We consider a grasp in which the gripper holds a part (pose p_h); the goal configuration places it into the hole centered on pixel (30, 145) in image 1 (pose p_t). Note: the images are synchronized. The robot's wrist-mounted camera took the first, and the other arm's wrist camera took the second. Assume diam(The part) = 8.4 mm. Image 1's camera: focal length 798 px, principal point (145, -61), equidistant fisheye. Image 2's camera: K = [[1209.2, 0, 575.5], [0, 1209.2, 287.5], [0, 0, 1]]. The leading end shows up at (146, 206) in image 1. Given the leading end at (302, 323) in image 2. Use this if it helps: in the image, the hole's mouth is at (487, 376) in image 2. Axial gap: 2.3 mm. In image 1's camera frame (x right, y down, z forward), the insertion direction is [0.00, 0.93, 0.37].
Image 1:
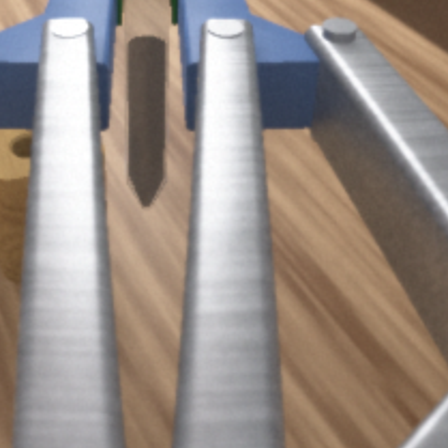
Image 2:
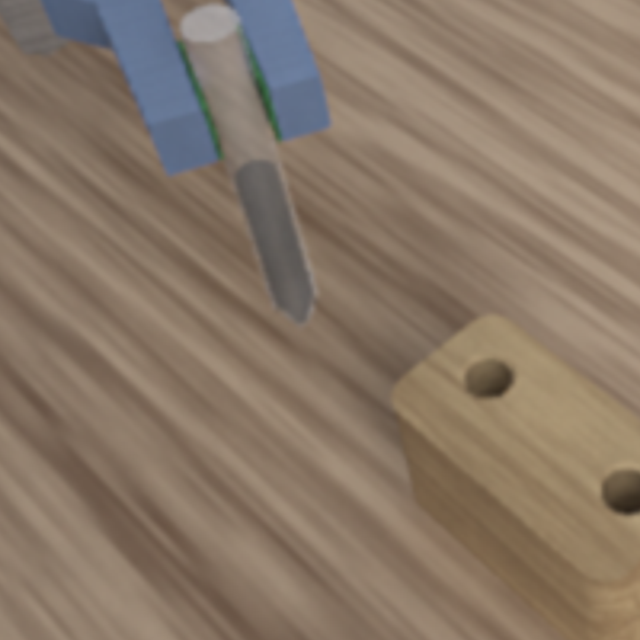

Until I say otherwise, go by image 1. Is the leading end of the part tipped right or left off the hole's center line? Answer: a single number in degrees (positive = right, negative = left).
0
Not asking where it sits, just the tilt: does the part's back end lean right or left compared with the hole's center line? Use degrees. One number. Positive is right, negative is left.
0
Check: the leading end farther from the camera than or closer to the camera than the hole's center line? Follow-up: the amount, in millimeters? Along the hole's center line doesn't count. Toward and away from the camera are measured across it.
26.9 mm closer
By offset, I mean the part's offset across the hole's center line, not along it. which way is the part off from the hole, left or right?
right
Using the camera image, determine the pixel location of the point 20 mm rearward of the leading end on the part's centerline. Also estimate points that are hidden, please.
(146, 129)
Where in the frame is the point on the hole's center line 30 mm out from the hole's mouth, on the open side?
(20, 34)
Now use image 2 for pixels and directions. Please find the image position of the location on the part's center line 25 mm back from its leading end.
(274, 233)
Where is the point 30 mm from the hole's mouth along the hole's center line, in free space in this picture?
(474, 269)
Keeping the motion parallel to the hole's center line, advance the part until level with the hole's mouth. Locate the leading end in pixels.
(304, 330)
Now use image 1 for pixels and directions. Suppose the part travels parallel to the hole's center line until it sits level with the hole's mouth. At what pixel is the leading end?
(146, 214)
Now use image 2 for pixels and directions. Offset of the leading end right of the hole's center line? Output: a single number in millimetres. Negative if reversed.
-31.0
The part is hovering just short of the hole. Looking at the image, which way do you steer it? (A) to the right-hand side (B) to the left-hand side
A
